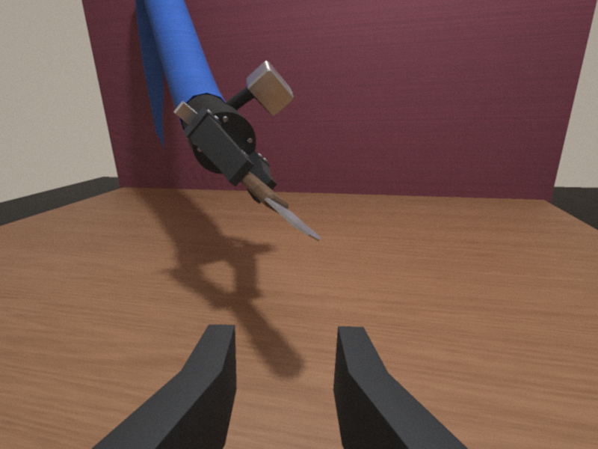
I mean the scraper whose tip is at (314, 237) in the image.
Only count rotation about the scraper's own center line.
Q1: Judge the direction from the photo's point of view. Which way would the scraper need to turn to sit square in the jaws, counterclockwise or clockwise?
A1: clockwise
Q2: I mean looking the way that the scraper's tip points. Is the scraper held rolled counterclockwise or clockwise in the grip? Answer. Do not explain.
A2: clockwise
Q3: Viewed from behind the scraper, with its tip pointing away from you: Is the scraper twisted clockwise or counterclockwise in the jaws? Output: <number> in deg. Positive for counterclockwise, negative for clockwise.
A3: -6
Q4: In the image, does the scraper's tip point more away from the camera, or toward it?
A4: toward
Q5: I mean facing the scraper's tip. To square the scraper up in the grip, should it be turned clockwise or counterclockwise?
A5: clockwise
